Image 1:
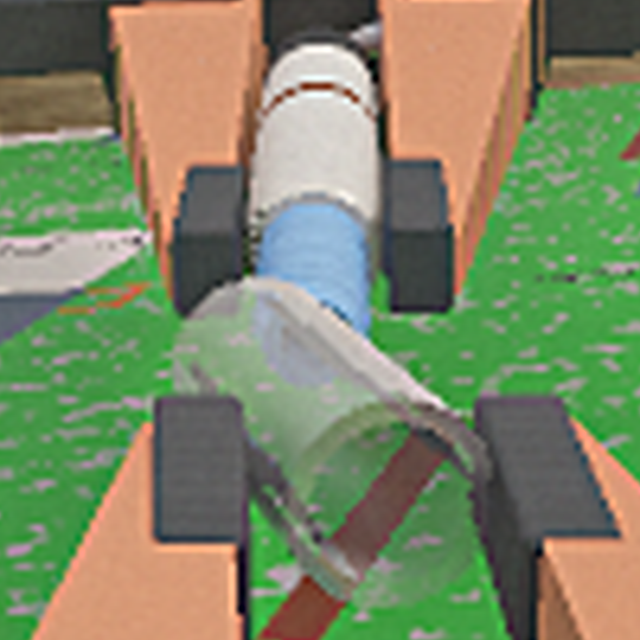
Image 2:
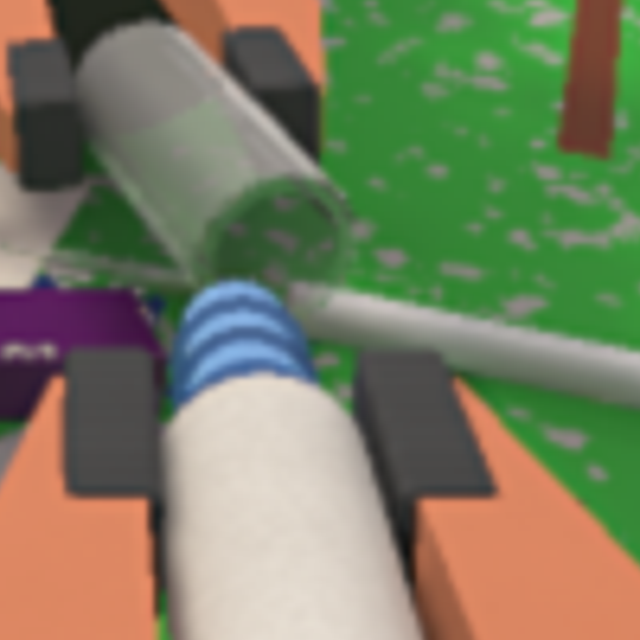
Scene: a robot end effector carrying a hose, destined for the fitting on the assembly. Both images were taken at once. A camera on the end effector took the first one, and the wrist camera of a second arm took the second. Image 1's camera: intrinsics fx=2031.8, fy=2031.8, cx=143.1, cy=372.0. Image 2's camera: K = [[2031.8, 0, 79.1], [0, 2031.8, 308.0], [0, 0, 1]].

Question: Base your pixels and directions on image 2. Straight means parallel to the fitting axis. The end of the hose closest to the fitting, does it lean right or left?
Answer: It leans right.

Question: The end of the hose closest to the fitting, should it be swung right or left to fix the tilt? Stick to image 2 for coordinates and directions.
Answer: It should be swung left.
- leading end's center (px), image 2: (277, 253)

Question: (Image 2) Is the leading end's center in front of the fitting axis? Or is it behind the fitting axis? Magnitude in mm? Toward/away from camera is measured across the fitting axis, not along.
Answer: in front, 1.4 mm

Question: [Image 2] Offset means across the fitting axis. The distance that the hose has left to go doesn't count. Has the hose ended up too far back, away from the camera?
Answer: No
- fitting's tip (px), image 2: (235, 332)
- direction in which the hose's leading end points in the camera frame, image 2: [0.28, 0.45, -0.85]

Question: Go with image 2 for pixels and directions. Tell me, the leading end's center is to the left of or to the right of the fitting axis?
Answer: right
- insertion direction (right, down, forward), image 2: [0.00, 0.37, -0.93]
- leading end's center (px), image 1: (255, 362)

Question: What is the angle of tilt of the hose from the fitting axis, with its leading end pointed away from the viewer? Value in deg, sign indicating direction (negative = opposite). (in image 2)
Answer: 10

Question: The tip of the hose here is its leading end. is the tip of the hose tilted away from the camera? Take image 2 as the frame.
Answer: yes
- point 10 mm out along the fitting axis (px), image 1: (308, 391)
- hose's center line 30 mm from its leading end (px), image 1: (372, 484)
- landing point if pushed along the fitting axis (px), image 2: (290, 301)
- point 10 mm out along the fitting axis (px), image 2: (225, 282)
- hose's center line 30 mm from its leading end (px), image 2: (154, 109)
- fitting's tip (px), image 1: (309, 343)
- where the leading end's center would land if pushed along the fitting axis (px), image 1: (260, 316)

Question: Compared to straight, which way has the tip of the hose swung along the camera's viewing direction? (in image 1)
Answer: Away from the camera

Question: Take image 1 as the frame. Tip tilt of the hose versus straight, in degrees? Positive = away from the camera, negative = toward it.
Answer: +8°
